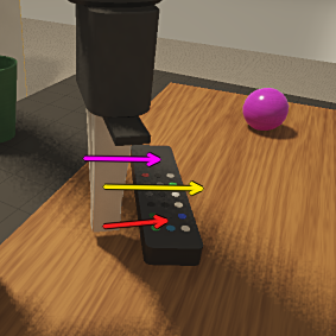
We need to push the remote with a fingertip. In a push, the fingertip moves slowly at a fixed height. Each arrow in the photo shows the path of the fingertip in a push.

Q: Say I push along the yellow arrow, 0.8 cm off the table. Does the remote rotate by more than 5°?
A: Yes
